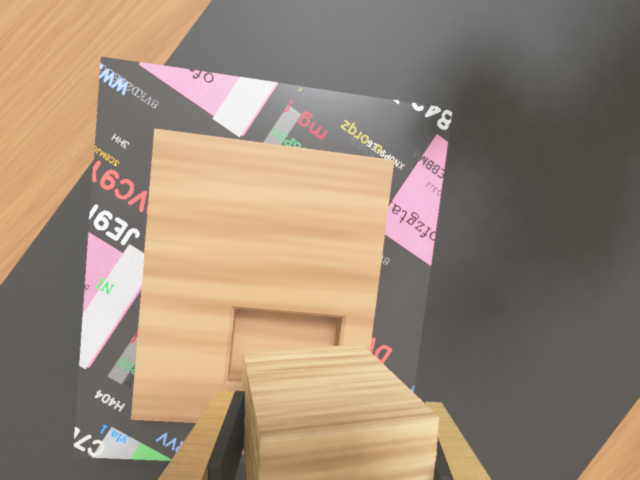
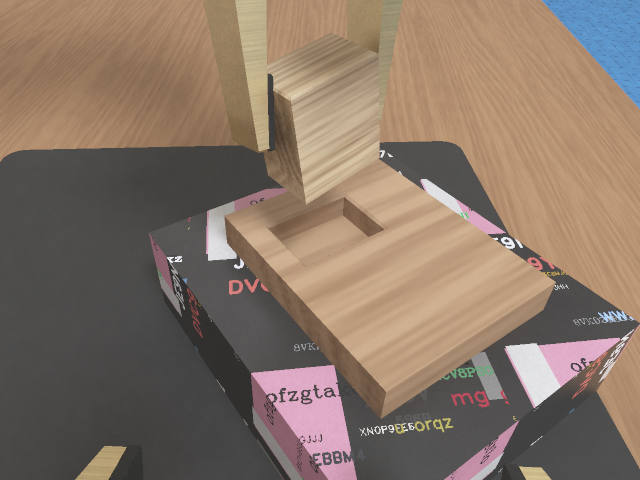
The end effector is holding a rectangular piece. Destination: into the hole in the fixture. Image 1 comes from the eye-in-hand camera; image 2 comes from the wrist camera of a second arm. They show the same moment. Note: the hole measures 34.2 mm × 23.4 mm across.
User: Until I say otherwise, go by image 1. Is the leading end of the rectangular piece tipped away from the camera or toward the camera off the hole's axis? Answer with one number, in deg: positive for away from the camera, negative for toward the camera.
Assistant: -1

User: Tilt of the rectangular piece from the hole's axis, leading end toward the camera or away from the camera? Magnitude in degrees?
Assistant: 1 degree toward

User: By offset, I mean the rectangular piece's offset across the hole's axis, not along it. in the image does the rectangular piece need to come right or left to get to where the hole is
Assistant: left

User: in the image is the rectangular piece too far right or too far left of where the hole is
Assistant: too far right

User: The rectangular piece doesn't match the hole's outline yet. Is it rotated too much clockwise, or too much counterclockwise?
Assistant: It's rotated too much counterclockwise.

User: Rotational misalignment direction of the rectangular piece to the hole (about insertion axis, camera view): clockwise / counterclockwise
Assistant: counterclockwise

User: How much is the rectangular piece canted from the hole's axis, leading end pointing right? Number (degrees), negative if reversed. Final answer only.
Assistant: -9

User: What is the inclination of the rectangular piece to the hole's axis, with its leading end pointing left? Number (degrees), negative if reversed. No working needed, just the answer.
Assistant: 9
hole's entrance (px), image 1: (285, 350)
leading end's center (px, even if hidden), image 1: (303, 384)
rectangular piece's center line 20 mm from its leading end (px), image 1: (325, 429)
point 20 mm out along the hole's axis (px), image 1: (286, 378)
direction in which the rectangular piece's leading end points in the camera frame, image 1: [-0.26, -0.09, 0.96]
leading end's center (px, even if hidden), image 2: (324, 168)
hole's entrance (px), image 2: (326, 226)
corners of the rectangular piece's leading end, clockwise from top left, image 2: (271, 176), (339, 136), (376, 159), (306, 204)
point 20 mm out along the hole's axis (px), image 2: (329, 179)
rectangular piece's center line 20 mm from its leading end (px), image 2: (318, 114)
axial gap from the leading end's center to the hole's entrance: 26.9 mm
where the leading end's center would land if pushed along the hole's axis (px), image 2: (320, 233)
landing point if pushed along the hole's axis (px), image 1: (297, 345)
